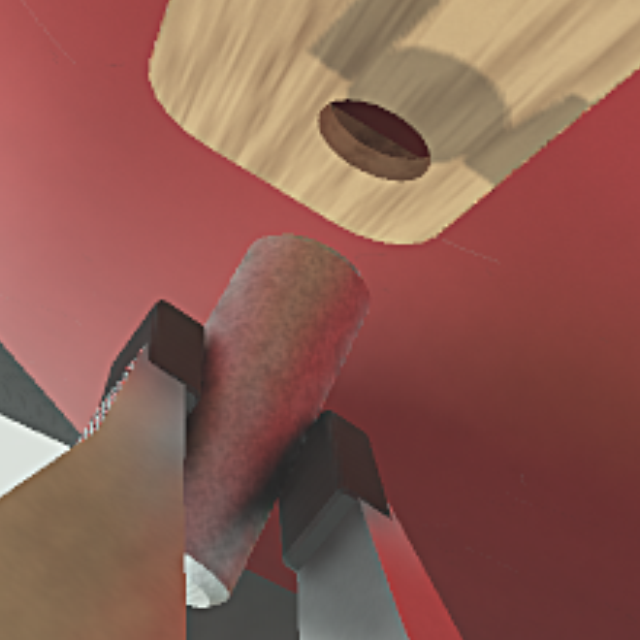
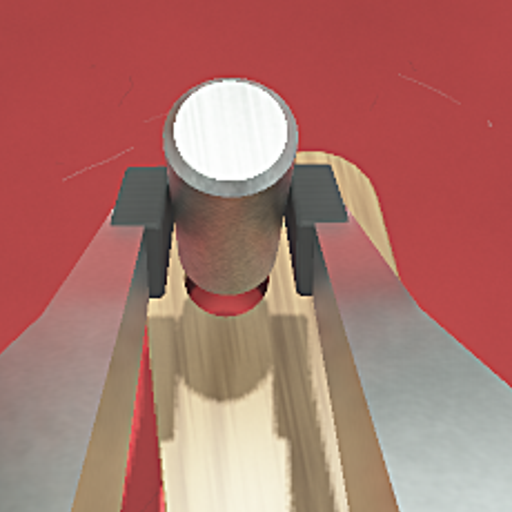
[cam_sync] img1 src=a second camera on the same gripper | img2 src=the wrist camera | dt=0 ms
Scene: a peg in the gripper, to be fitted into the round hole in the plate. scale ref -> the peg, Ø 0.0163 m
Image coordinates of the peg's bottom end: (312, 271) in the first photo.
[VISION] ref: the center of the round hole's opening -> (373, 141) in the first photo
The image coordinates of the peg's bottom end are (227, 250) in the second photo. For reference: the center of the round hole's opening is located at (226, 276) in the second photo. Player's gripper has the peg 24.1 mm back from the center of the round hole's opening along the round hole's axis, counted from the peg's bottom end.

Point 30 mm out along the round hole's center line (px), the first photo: (274, 322)
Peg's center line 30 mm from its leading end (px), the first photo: (201, 481)
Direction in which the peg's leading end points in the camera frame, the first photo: [0.45, -0.76, 0.47]
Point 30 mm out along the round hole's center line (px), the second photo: (224, 199)
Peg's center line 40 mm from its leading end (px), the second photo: (230, 134)
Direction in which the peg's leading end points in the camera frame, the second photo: [0.00, 0.40, 0.91]
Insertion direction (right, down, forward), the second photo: [0.02, 0.50, 0.87]
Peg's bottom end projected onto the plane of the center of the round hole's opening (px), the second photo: (228, 306)
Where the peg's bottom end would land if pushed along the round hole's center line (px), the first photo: (393, 123)

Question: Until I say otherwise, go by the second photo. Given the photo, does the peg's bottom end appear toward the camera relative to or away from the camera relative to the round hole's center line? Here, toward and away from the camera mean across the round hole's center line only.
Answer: Toward

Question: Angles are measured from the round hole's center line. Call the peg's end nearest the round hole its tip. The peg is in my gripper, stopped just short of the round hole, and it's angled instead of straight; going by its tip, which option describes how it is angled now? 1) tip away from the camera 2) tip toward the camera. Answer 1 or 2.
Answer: 1

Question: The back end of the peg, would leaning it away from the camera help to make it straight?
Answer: Yes
